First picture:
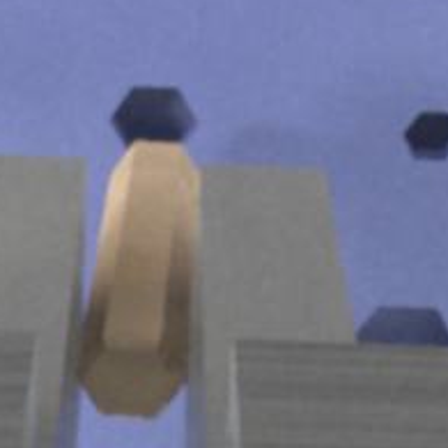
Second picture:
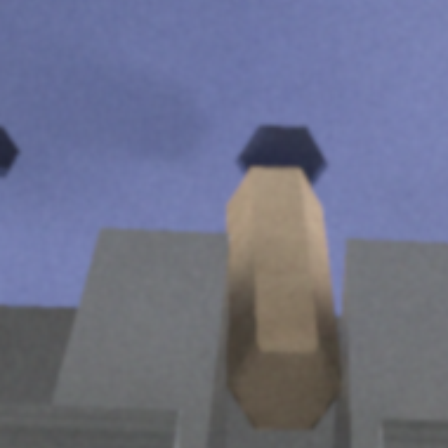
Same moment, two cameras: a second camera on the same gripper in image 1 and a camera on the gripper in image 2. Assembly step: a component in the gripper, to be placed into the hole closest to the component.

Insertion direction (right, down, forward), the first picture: [0.00, -0.49, 0.87]
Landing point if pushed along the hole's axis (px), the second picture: (275, 158)
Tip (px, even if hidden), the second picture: (274, 203)
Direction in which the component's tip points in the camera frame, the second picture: [-0.07, -0.45, 0.89]

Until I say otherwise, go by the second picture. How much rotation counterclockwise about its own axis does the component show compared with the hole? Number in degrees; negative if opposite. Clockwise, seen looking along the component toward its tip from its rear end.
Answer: 0

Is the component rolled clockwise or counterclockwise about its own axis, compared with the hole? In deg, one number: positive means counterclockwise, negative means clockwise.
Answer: 0

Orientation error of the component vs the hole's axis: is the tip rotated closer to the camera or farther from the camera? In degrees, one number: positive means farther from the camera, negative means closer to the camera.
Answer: 1

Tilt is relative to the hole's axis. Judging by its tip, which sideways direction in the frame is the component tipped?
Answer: Left

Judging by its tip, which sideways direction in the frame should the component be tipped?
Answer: Right

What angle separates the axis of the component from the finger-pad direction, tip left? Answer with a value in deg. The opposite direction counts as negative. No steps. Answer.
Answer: 3
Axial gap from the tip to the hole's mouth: 8.8 mm
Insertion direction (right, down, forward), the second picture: [-0.02, -0.47, 0.88]
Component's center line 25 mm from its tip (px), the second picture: (284, 365)
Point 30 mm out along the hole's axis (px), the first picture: (142, 313)
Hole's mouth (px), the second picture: (281, 163)
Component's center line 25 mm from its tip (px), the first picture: (133, 356)
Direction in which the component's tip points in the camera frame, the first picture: [0.04, -0.50, 0.86]
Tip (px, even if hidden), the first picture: (157, 174)
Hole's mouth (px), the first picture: (153, 122)
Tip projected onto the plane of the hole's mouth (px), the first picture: (159, 126)

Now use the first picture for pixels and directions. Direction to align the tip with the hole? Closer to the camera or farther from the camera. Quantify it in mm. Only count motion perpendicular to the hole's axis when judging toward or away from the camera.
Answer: Closer, 0.4 mm

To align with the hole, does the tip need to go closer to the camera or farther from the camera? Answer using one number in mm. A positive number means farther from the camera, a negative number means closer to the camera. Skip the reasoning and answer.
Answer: -0.4
